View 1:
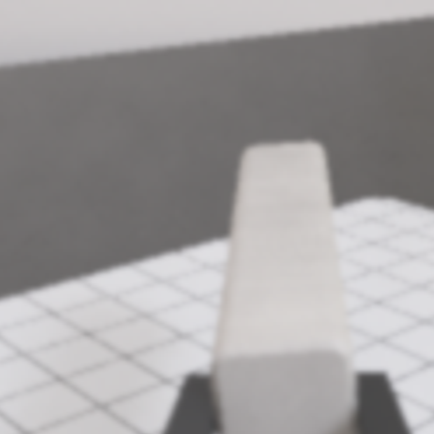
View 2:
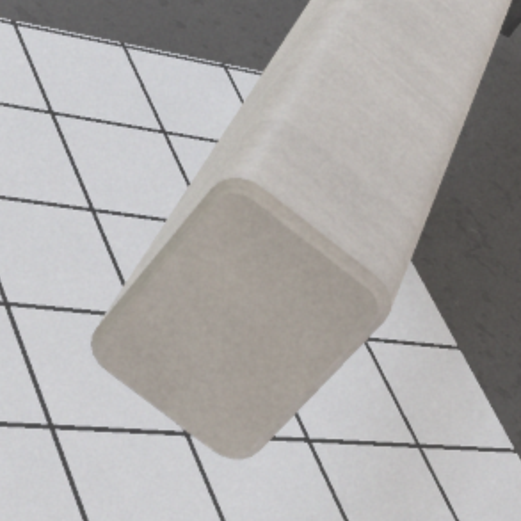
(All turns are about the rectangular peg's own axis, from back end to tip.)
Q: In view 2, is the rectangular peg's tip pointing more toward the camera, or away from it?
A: toward
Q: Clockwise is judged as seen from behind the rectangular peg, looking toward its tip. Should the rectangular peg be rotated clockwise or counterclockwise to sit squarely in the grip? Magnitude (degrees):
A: clockwise, 4°
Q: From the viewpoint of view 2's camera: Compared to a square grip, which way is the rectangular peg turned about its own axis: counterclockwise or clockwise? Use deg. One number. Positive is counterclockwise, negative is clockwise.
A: -4
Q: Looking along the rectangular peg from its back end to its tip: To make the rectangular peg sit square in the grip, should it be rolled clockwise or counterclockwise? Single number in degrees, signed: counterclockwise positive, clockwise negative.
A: -4
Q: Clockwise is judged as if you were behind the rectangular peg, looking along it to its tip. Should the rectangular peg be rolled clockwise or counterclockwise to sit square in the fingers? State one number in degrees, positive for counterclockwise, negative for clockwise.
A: -4
